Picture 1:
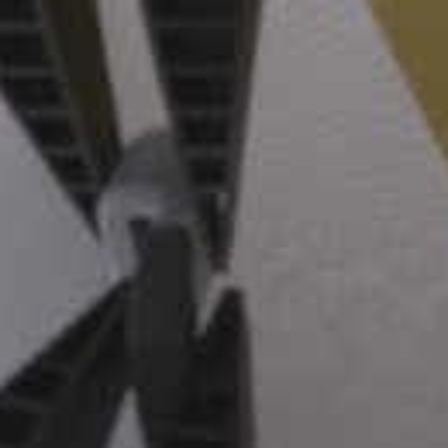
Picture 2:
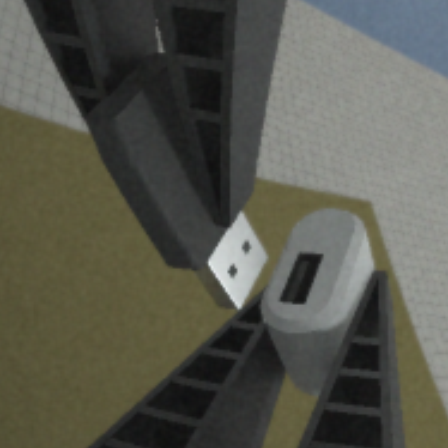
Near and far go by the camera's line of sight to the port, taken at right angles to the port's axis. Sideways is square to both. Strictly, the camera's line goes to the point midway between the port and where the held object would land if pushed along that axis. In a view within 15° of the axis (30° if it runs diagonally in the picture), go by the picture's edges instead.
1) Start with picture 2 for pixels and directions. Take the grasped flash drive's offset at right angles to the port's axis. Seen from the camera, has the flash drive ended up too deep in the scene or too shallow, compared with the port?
Too shallow

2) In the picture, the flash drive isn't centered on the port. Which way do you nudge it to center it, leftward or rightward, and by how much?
Rightward, 10 mm

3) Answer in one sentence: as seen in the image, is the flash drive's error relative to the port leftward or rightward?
Its error is leftward.

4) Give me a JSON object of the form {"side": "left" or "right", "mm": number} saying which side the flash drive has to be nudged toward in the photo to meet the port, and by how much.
{"side": "right", "mm": 10}

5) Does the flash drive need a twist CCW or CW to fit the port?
It needs a 5.8° twist CCW.

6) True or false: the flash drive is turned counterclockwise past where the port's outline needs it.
False

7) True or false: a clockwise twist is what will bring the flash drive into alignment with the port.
False

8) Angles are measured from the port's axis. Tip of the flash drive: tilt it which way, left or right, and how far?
9.3° to the left

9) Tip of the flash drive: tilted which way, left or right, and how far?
9.3° to the right

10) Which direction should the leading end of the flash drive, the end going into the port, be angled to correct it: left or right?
left
